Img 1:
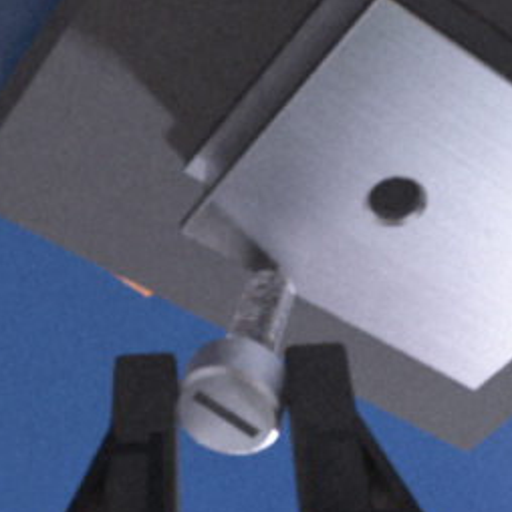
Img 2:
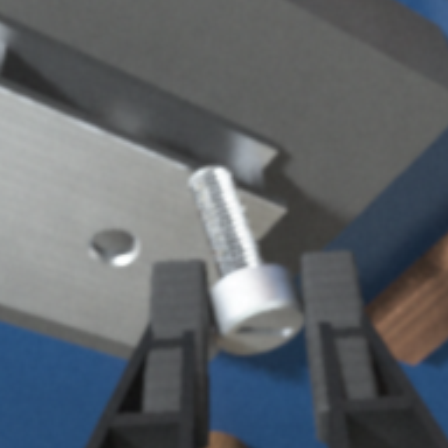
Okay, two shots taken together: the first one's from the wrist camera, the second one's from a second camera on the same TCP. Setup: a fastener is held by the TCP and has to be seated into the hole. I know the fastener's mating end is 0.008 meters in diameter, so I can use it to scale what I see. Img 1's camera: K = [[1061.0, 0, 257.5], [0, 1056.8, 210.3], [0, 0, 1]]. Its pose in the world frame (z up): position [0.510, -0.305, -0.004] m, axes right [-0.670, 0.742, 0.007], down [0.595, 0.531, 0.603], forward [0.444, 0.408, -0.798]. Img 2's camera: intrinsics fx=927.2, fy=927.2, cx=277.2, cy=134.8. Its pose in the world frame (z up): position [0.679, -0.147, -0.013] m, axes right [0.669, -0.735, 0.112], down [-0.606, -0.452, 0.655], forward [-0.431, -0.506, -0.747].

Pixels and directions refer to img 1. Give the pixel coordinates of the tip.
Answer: x=270, y=289

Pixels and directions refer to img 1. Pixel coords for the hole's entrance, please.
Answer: x=395, y=201

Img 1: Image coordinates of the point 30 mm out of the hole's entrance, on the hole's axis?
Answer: x=420, y=337

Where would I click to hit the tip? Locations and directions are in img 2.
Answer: x=209, y=179

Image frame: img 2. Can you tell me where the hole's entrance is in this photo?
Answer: x=113, y=247

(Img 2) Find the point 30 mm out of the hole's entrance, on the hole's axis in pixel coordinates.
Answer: x=110, y=380

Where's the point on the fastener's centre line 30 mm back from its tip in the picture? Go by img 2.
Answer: x=259, y=320

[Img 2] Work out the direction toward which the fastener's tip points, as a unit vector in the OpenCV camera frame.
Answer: [-0.31, -0.73, 0.61]

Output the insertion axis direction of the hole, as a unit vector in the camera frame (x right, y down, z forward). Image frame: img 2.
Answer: [-0.11, -0.65, 0.75]

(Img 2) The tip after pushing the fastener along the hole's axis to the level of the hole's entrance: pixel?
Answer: x=209, y=175

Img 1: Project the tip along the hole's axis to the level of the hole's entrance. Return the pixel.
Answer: x=270, y=285

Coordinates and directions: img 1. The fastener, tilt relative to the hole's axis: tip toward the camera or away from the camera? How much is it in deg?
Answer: away, 10 degrees

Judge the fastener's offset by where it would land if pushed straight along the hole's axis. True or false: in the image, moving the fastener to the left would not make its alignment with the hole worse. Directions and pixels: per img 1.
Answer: False

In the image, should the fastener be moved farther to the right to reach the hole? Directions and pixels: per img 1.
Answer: Yes

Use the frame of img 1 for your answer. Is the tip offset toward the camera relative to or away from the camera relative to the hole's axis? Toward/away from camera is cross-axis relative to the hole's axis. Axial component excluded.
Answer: away

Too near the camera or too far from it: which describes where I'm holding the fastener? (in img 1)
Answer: Too far from it.
